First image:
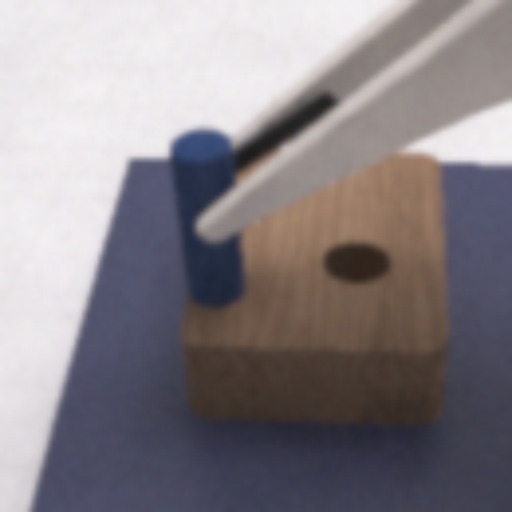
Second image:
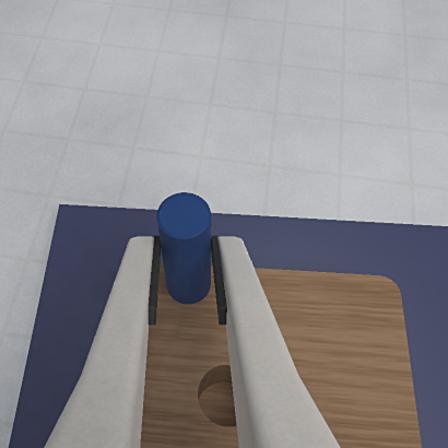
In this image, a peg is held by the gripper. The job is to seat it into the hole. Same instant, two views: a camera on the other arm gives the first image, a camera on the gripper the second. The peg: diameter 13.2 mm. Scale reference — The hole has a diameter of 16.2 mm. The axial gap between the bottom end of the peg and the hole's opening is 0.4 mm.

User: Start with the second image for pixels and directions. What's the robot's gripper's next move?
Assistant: Move the peg 13.7 mm right and 30.5 mm closer to the camera. Then push it straight in.

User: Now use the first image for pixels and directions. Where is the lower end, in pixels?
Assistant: (217, 291)

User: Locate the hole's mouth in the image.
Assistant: (356, 262)

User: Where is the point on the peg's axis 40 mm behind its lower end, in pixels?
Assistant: (200, 144)

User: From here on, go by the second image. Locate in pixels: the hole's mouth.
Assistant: (227, 394)

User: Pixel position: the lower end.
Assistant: (188, 284)

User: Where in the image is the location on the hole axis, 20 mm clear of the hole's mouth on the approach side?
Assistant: (232, 374)

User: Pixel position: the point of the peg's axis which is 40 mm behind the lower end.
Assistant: (183, 214)

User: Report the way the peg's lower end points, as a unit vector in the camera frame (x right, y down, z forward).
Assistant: [0.04, 0.56, 0.83]

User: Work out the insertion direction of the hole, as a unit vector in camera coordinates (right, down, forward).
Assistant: [0.01, 0.54, 0.84]

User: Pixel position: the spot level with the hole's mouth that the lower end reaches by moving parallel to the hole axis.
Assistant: (188, 284)

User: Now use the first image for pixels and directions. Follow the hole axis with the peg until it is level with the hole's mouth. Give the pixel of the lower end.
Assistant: (217, 292)

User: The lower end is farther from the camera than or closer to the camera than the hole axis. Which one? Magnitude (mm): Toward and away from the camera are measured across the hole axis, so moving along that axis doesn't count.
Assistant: closer, 9.9 mm

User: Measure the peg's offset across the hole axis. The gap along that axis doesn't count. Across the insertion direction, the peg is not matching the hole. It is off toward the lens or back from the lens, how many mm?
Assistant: Toward the lens, 9.9 mm.
